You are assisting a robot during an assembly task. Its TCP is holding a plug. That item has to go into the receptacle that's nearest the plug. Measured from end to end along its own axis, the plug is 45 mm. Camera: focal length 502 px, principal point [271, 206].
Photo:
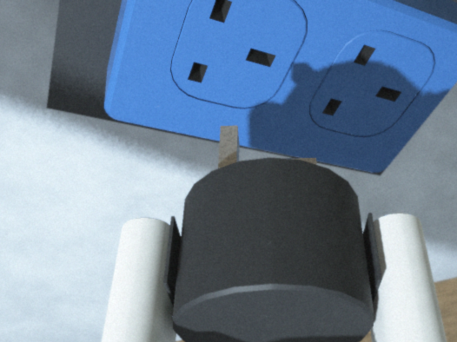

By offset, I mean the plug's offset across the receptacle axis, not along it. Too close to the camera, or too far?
Too far.
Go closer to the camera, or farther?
Closer.
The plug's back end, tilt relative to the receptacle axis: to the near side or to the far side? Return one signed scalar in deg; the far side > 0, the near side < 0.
4
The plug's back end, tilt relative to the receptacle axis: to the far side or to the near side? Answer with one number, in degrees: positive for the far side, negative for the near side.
4
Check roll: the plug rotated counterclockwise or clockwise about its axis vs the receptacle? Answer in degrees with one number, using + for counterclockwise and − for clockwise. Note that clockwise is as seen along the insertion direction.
24
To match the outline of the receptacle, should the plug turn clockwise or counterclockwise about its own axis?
clockwise
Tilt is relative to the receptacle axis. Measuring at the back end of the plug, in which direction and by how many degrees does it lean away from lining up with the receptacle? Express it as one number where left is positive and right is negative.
+9°
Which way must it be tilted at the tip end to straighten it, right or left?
left
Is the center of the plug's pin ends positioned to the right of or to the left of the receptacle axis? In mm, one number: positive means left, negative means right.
-2.6
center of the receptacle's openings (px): [238, 51]
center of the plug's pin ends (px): [270, 162]
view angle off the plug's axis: 51°
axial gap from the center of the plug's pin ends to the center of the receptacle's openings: 44.7 mm
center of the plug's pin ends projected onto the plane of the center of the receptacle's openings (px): [248, 60]
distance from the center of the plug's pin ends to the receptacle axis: 4.6 mm
